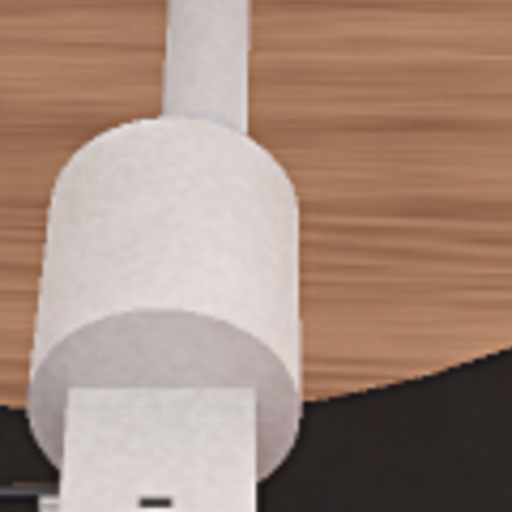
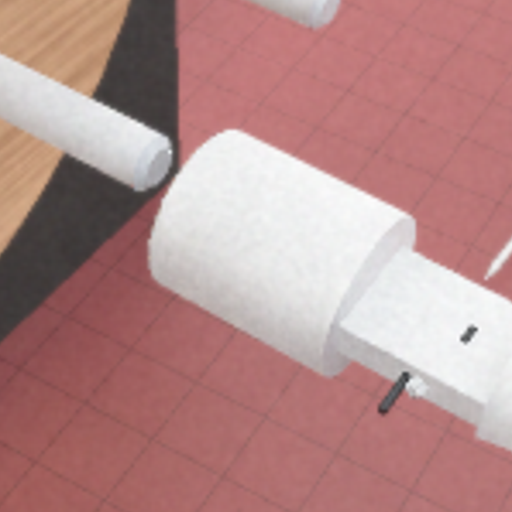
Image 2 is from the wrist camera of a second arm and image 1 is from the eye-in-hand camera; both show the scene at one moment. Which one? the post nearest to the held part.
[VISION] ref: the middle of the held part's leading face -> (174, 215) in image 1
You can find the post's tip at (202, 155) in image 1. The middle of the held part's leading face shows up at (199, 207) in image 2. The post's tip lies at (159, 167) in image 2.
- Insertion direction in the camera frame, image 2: [-0.83, -0.45, 0.34]
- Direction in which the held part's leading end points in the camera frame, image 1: [0.04, -0.65, 0.76]
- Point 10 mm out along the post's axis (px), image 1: (199, 242)
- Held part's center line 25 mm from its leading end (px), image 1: (160, 468)
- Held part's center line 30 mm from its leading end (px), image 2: (464, 347)
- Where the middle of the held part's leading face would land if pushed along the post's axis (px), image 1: (177, 160)
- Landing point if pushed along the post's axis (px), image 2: (148, 181)

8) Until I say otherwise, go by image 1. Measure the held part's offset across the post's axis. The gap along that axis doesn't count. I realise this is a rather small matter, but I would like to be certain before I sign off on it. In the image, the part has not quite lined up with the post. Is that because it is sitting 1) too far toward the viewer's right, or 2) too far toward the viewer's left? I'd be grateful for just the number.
2

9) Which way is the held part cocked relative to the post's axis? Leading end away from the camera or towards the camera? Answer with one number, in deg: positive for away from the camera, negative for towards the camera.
-1
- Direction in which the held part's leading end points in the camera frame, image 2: [-0.83, -0.45, 0.33]
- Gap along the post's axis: 6.3 mm
